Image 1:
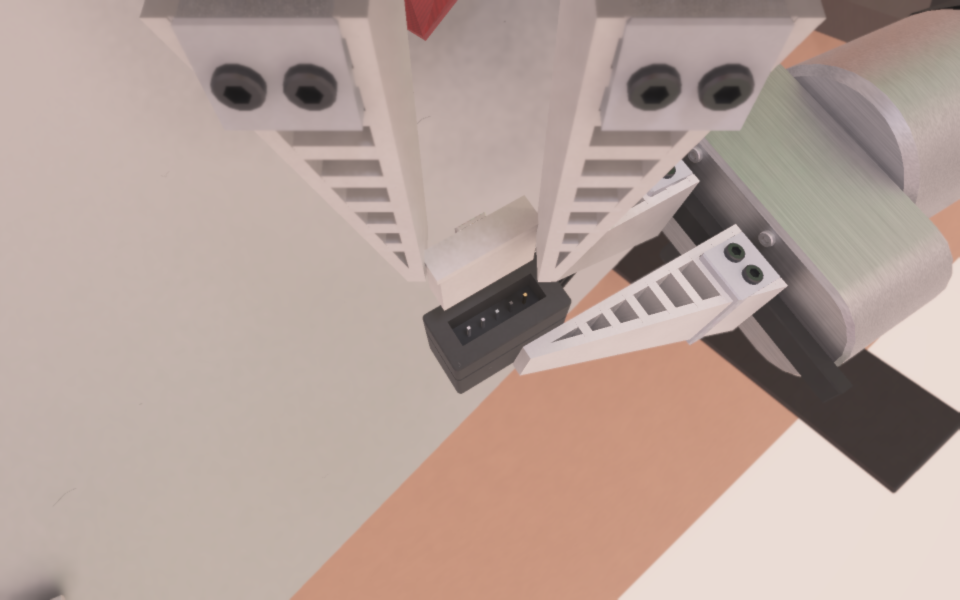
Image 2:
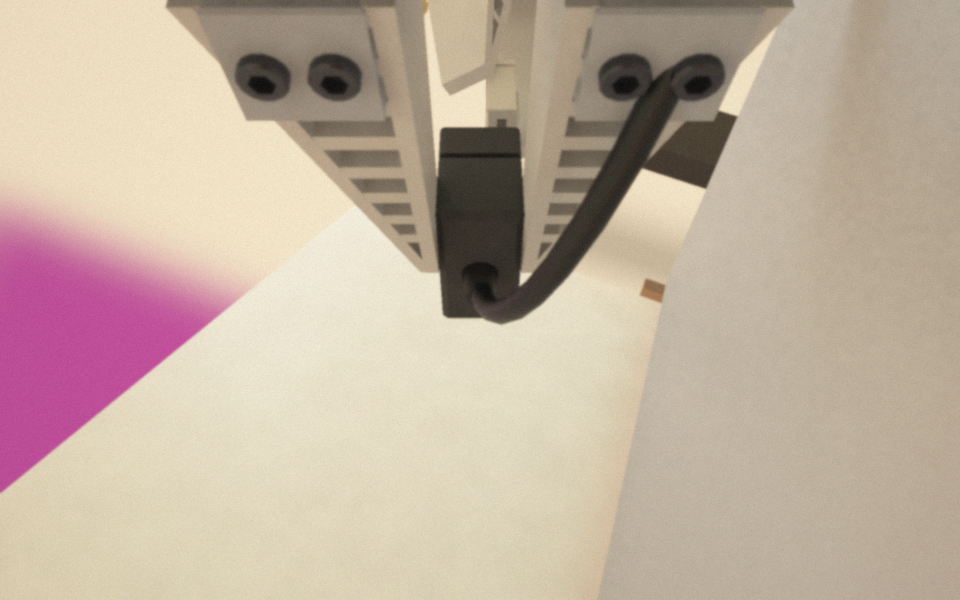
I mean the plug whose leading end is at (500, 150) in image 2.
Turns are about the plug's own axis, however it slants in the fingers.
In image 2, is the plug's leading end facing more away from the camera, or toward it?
toward
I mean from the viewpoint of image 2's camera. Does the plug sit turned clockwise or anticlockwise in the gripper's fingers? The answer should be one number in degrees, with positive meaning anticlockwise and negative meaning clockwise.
-32
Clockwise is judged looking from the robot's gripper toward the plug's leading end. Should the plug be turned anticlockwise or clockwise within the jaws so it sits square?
clockwise
